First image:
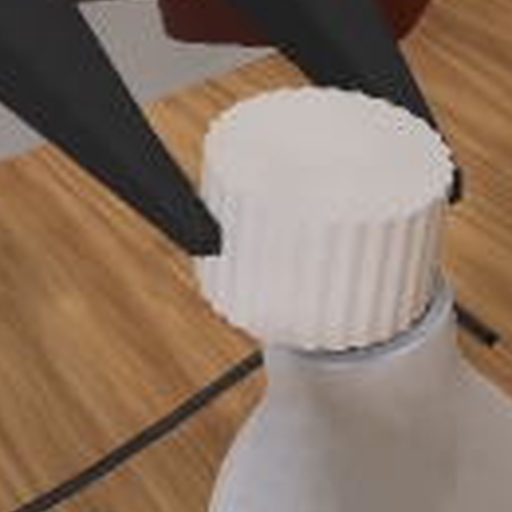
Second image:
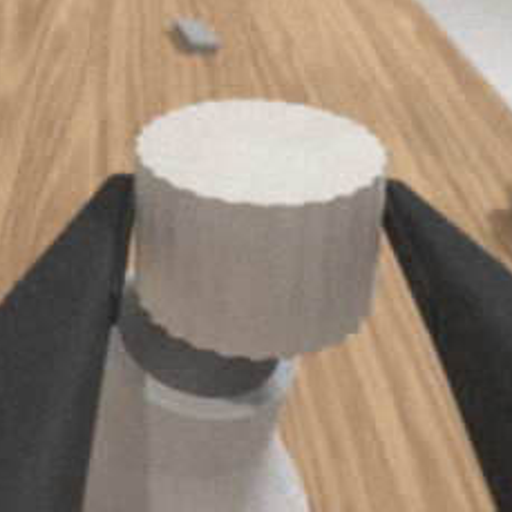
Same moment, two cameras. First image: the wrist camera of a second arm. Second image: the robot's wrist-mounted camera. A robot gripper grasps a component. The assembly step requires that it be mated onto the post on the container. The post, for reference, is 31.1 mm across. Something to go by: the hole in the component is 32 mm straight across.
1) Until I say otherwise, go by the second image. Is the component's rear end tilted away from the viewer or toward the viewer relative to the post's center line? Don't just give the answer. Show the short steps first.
If it were straight, the component would be seen about 52° from end-on
It's seen about 57° from end-on
Its rear end leans 57 - 52 = 5° away from the viewer, so its bottom points toward the viewer
=> Away

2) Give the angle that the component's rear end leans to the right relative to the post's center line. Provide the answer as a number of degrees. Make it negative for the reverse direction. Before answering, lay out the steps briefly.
Bottom at (254, 278)
20 mm back along its center line: (259, 156)
If it were straight, that would be at (288, 167)
The difference has a component of 31.2 px to the left
At about 6.99 px/mm, that's 31.2 / 6.99 = 4.5 mm
Its rear end leans asin(4.5 / 20) = 13° that way, so its bottom points to the right
=> -13

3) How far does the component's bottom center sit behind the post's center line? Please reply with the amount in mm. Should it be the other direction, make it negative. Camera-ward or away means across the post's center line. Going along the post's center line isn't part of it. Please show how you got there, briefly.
The second image: bottom at (254, 278), post at (199, 327)
The first image: bottom at (314, 272), post at (353, 299)
Let g be the gap along the axis, d the offset away from the second image's camera, and s the offset to the right in the second image
s ≈ 5.7 mm
In the second image it looks 8.9 mm out along the axis: 0.74 g + 0.67 d - 0.02 s = 8.9
In the first image it looks 4.9 mm out along the axis: 0.8 g - 0.6 d - 0.1 s = 4.9
Solving: g = 9.3 mm, d = 3.2 mm
=> 3.2
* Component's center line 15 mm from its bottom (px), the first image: (325, 190)
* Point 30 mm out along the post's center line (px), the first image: (328, 137)
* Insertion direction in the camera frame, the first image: [0.11, 0.86, 0.50]
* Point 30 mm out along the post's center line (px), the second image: (248, 161)
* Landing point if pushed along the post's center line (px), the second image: (239, 326)
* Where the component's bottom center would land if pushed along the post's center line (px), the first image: (322, 320)

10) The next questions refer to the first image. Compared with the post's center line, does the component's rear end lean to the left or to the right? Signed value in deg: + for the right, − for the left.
13

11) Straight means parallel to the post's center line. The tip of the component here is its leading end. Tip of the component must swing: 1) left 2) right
2
